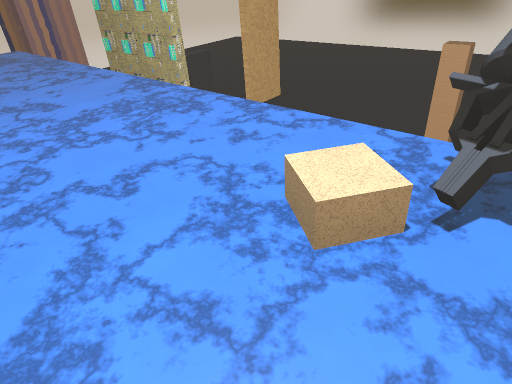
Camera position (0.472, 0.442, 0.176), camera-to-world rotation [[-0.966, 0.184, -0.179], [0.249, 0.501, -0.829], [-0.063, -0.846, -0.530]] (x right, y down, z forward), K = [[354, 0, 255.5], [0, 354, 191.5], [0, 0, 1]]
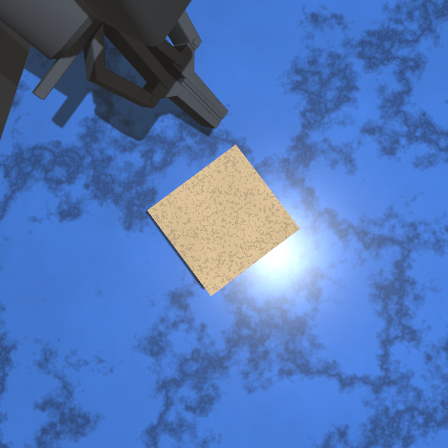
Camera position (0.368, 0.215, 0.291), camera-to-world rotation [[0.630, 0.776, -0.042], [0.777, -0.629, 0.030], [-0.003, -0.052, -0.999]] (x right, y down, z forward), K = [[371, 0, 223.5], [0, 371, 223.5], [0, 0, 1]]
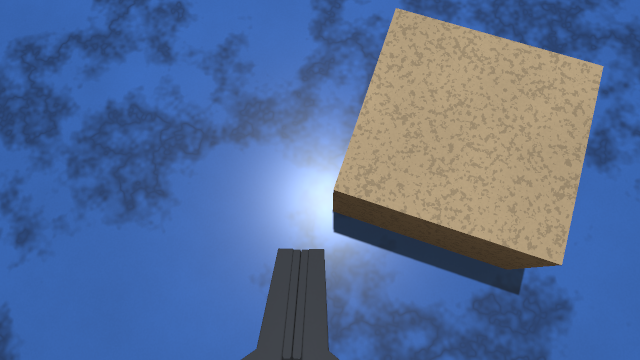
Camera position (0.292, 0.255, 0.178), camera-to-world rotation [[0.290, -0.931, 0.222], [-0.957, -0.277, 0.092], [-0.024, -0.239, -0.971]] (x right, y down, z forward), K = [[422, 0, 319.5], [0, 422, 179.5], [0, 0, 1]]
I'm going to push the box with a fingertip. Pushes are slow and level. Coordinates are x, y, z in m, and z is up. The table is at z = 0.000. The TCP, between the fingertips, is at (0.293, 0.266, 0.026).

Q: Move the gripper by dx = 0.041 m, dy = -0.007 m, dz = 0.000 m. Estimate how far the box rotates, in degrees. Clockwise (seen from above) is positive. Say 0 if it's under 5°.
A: 16

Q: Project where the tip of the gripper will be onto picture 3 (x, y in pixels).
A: (354, 168)

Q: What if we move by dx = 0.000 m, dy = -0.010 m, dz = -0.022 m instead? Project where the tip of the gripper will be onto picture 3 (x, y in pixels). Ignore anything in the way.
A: (328, 280)

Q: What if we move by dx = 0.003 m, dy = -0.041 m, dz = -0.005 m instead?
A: (415, 297)

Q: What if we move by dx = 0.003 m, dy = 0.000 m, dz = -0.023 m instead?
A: (308, 264)

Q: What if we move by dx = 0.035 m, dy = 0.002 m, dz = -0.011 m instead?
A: (326, 185)

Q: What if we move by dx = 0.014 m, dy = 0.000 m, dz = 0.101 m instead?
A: (283, 138)

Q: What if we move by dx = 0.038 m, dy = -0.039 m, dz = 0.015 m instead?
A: (446, 193)

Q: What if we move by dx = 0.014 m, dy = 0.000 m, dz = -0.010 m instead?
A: (315, 235)
